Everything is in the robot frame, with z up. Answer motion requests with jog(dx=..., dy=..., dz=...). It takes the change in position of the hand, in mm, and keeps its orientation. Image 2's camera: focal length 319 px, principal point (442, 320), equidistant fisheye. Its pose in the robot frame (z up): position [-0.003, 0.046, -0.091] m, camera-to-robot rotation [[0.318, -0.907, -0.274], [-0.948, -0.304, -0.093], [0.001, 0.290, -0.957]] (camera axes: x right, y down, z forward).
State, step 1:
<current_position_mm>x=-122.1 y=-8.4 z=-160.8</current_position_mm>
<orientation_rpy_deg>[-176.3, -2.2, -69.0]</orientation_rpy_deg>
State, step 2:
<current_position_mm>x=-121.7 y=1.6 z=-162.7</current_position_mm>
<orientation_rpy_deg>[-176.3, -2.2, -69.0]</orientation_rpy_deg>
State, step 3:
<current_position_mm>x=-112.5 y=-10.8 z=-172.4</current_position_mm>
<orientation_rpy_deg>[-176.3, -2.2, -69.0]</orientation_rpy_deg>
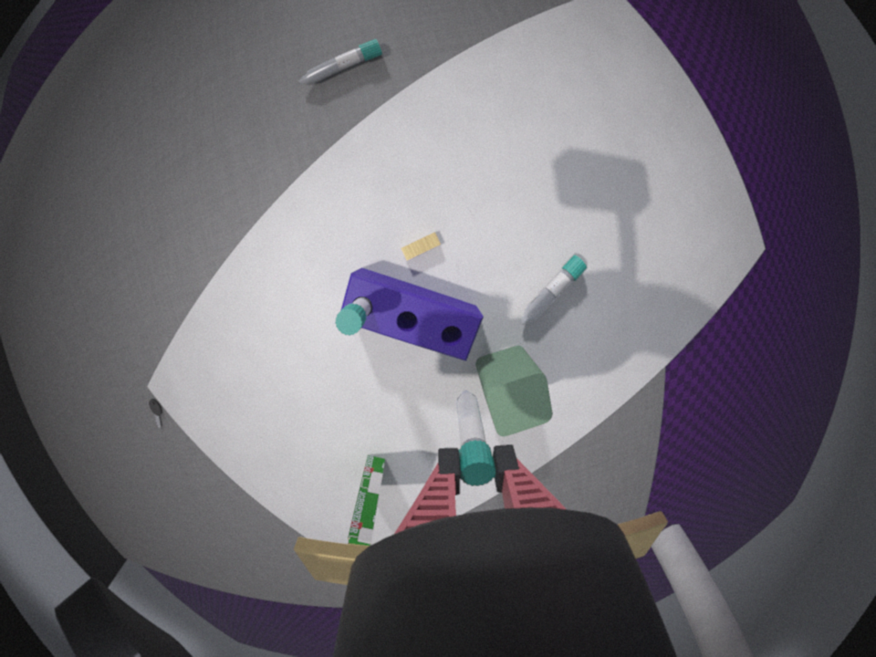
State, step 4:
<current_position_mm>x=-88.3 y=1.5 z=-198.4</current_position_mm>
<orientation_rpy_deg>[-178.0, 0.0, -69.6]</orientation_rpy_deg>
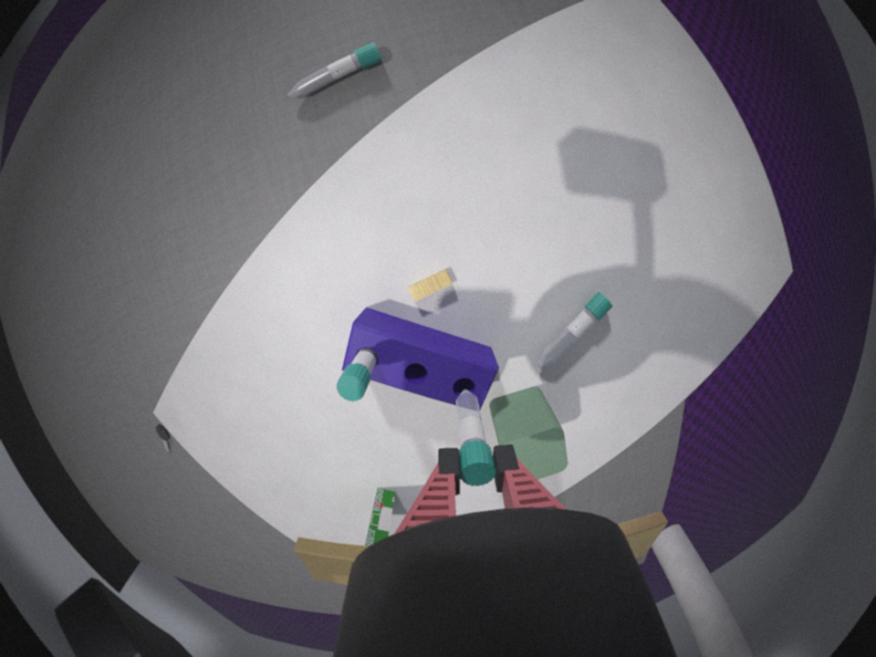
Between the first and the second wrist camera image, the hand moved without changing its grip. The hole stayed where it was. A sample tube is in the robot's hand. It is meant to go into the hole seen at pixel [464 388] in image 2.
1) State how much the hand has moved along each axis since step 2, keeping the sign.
x=33.4 y=-0.1 z=-35.7

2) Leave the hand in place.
jog(dx=0.0, dy=0.0, dz=0.0)

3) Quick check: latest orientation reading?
[-178.0, 0.0, -69.6]
